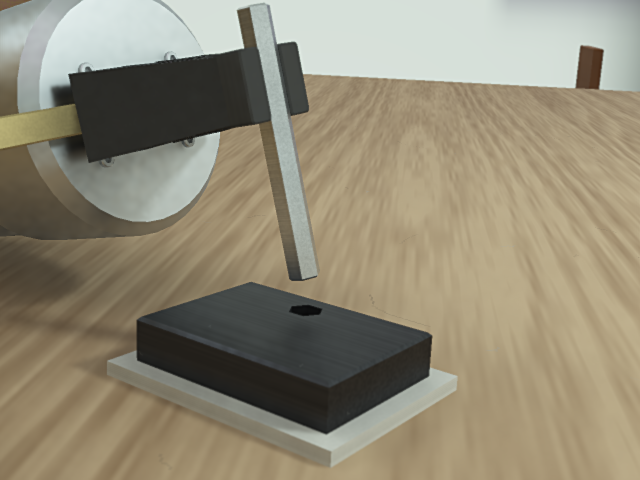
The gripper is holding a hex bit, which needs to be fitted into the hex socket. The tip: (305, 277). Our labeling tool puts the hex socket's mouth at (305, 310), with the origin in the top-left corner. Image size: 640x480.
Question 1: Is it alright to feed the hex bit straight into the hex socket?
No. Tilt the hex bit's rear end 13° right and 4° to the near side, pivoting on its tip. Move the hex bit 1 mm right and 3 mm to the near side. Then push it straight in.

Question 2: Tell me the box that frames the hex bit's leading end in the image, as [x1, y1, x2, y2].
[292, 273, 318, 280]

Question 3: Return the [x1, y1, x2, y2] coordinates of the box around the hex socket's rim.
[289, 304, 322, 316]

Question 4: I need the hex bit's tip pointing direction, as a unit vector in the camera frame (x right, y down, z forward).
[0.18, 0.97, 0.18]

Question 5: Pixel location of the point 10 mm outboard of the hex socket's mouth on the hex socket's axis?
(307, 276)

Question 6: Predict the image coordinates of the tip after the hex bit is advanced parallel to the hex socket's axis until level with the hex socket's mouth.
(303, 307)

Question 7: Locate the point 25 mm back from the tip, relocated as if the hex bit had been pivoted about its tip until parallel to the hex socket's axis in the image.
(308, 190)
